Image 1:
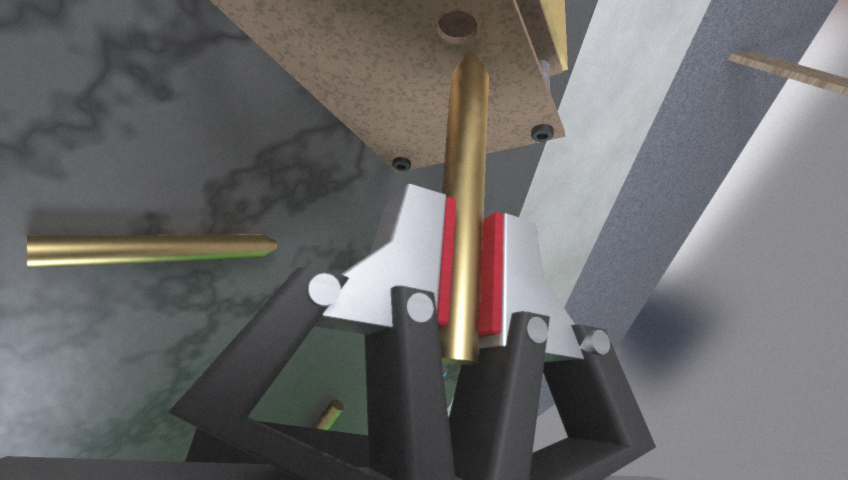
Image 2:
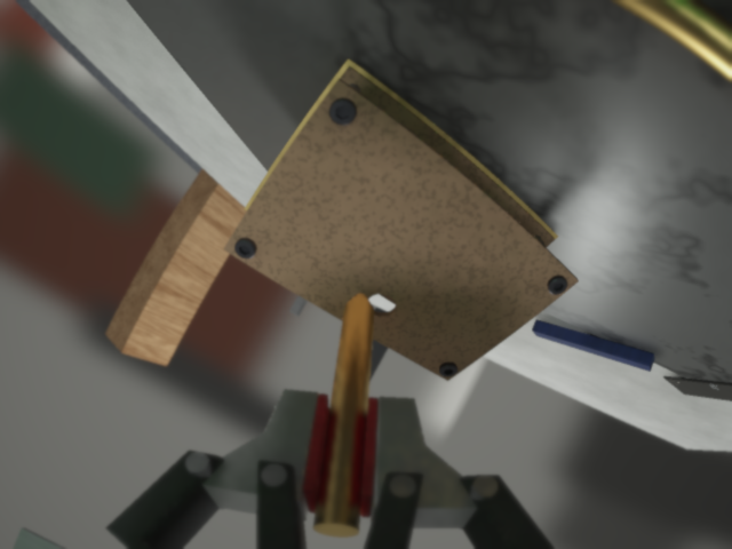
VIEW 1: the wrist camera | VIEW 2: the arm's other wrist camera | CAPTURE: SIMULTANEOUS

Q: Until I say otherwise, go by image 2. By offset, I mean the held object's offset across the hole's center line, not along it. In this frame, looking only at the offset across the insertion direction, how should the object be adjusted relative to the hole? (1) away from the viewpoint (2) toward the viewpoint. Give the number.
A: 1
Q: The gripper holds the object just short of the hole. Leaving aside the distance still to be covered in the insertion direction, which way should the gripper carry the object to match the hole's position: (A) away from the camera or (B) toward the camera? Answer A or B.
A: A
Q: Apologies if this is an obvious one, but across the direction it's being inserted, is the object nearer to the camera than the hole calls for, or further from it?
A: nearer
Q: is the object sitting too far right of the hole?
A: no
